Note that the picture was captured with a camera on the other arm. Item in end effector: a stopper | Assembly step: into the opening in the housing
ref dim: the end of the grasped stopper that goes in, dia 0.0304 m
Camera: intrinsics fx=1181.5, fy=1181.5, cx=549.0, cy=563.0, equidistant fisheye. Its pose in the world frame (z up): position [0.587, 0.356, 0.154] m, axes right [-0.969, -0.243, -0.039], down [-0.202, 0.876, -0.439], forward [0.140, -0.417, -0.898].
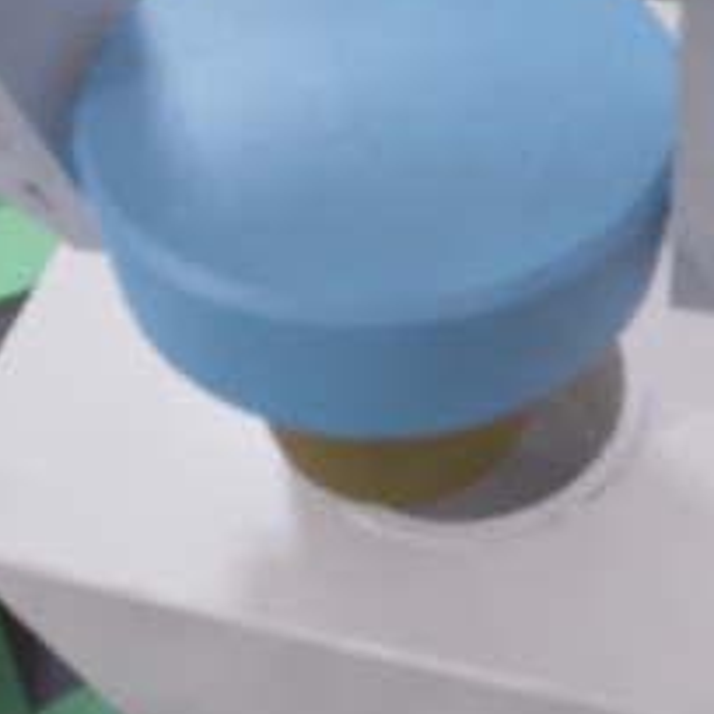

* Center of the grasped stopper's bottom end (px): (396, 387)
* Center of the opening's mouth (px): (465, 380)
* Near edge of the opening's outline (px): (498, 518)
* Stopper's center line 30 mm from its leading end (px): (385, 165)
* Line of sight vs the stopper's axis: 33°
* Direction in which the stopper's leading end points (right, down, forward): [-0.08, 0.42, 0.90]
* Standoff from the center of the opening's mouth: 2.6 mm
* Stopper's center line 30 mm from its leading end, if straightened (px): (338, 160)
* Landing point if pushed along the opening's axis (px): (400, 402)
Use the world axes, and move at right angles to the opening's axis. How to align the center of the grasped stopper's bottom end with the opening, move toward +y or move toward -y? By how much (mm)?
-y, 3.7 mm
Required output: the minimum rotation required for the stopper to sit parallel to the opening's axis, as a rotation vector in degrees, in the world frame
[0, 7, 0]
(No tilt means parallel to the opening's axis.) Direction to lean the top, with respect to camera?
Away from the camera.
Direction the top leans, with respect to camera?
Toward the camera.
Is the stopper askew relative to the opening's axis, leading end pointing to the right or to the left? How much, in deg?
Left, 6°
